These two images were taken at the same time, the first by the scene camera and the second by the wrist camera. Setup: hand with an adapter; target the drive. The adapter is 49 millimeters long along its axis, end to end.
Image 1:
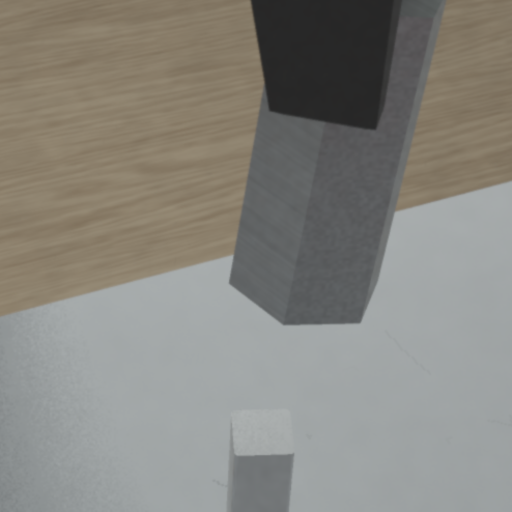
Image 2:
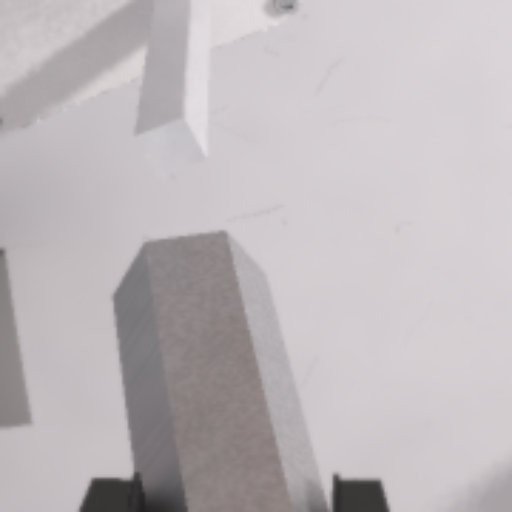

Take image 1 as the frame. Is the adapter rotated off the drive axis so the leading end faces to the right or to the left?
Left
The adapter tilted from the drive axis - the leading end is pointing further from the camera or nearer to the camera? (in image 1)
Nearer
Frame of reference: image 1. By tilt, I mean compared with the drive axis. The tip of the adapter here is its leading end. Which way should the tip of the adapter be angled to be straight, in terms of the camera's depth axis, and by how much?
Away from the camera, 8°
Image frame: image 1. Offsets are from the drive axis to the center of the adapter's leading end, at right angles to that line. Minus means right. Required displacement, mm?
4.5 mm
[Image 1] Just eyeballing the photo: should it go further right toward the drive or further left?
It should go further left.
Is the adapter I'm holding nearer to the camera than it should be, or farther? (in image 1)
It's farther than it should be.
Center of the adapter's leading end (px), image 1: (304, 284)
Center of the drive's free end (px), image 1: (262, 431)
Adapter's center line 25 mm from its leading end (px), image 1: (334, 138)
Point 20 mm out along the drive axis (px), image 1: (268, 342)
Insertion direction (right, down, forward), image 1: [-0.06, 0.77, 0.64]
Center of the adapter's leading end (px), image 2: (189, 283)
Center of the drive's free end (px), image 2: (170, 148)
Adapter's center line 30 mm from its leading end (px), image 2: (221, 449)
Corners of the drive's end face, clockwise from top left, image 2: (132, 137), (184, 117), (207, 159), (157, 178)
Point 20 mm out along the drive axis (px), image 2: (165, 222)
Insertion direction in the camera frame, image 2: [-0.07, -0.76, 0.64]
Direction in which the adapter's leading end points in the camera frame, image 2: [-0.22, -0.79, 0.57]
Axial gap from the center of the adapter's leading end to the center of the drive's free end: 29.9 mm
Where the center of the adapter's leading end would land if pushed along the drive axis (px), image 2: (193, 165)
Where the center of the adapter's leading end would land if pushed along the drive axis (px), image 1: (291, 421)
